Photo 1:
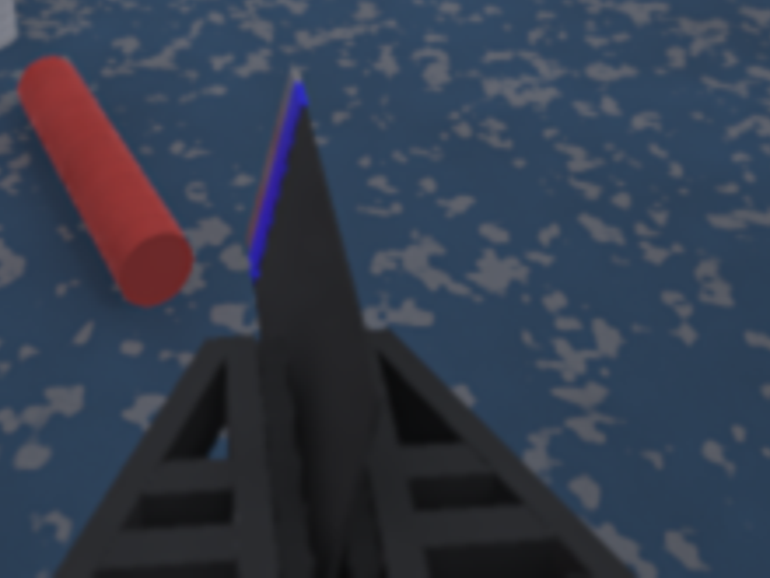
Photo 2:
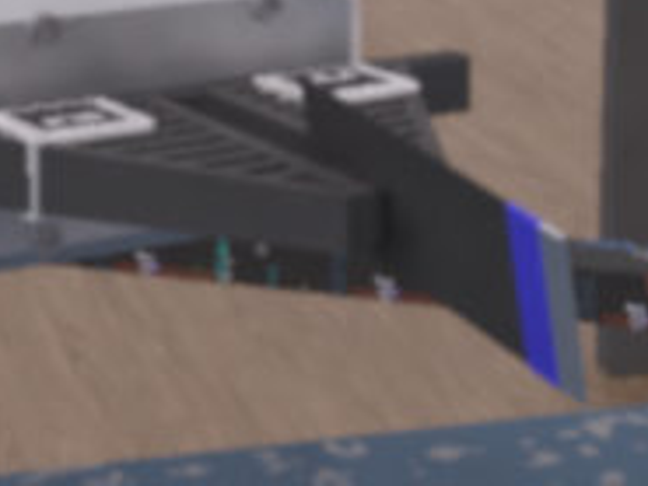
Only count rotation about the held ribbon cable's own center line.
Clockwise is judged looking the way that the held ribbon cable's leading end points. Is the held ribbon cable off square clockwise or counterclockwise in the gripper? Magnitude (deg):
Clockwise, 15 degrees
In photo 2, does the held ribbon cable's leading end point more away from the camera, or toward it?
Toward
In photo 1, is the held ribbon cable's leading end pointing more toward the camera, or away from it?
Away
